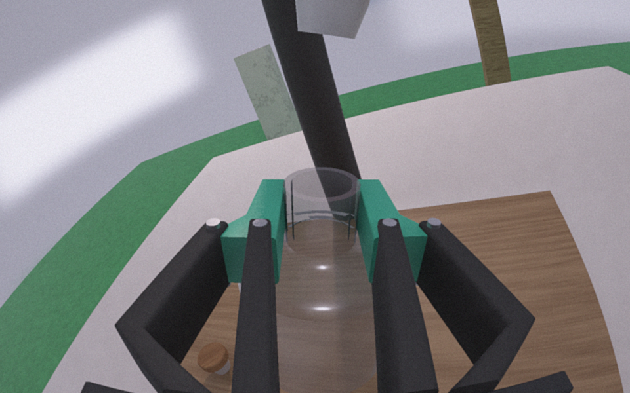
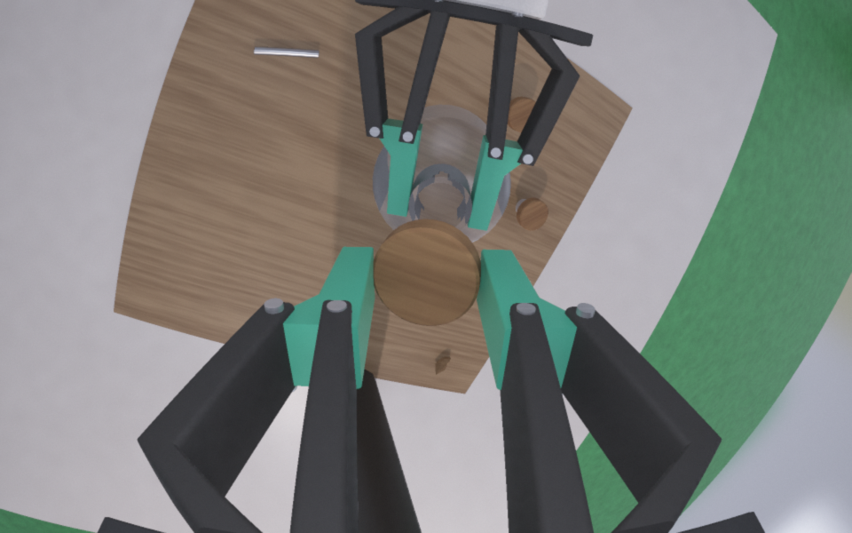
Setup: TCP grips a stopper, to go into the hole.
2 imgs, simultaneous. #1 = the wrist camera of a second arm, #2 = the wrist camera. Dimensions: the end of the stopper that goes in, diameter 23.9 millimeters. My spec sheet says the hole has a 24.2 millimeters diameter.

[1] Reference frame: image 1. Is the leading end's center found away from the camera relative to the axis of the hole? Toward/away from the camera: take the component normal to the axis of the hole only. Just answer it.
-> No
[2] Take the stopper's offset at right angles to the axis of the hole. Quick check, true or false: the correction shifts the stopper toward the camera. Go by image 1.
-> False
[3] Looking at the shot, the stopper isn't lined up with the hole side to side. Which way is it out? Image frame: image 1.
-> Right
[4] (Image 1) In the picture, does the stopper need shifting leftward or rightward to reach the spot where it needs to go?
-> It needs shifting leftward.
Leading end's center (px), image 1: (326, 34)
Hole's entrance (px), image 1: (321, 182)
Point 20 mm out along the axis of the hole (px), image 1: (322, 133)
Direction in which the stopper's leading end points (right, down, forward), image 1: [-0.14, 0.87, 0.47]
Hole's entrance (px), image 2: (440, 207)
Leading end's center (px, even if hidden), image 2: (437, 248)
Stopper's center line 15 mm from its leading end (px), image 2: (430, 266)
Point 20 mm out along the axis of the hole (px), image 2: (439, 222)
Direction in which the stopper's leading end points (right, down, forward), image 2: [0.18, -0.42, 0.89]
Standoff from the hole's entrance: 55.6 mm
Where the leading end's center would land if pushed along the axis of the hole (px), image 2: (440, 199)
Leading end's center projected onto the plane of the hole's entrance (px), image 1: (323, 187)
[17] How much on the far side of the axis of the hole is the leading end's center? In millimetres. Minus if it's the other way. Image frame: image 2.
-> -4.1
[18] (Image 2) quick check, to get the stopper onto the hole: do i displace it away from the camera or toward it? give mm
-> away from the camera, 4.1 mm
